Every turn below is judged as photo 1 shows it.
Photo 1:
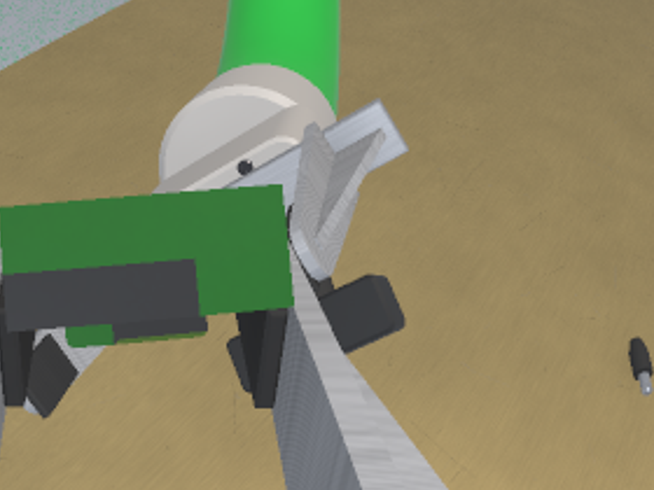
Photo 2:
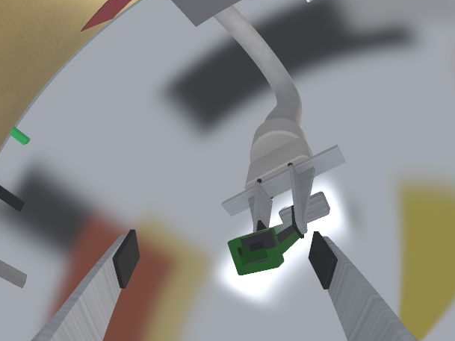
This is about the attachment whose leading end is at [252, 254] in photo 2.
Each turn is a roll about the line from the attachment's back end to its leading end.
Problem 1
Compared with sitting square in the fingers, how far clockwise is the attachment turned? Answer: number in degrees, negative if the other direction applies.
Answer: -5

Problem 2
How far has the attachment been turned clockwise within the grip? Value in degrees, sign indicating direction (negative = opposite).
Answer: -5
